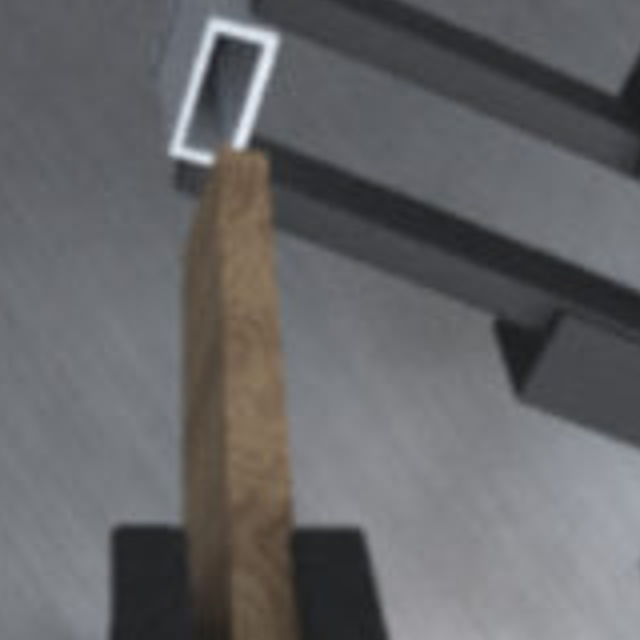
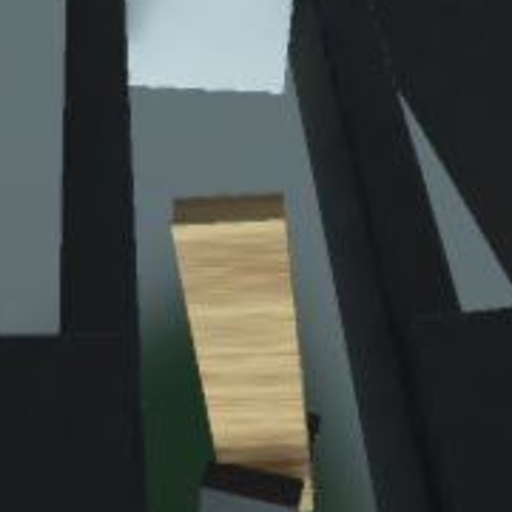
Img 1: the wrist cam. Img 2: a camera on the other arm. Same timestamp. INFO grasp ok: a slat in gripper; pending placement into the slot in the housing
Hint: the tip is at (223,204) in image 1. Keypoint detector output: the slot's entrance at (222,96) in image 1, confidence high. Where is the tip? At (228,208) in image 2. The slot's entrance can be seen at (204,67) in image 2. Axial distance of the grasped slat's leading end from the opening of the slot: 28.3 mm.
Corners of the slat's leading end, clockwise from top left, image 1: (218,142), (266,153), (228,263), (182,253)
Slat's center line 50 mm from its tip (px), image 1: (232,462)
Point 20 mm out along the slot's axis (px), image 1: (231,147)
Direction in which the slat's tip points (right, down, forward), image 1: [-0.01, -0.64, 0.77]
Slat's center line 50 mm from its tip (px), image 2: (255,392)
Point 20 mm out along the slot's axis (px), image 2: (198,169)
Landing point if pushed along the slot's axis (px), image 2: (239,67)
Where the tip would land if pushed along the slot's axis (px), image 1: (211,126)

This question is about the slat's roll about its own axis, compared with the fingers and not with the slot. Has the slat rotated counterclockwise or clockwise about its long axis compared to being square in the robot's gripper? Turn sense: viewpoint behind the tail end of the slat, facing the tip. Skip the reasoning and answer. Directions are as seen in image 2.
Clockwise

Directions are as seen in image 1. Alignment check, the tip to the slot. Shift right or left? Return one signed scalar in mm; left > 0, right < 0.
-2.3

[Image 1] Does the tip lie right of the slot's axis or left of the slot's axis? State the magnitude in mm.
Left, 2.3 mm
